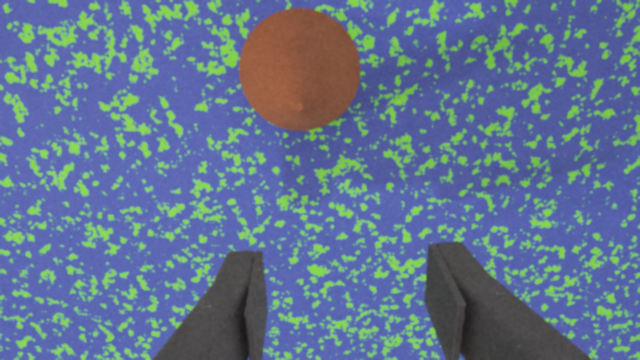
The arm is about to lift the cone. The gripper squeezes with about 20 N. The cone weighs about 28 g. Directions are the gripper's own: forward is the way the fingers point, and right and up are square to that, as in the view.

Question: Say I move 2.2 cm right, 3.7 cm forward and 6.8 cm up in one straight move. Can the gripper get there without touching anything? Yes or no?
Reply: No

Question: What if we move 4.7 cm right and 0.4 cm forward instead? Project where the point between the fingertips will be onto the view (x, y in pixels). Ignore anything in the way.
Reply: (486, 263)

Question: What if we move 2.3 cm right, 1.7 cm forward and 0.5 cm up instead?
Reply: (406, 233)
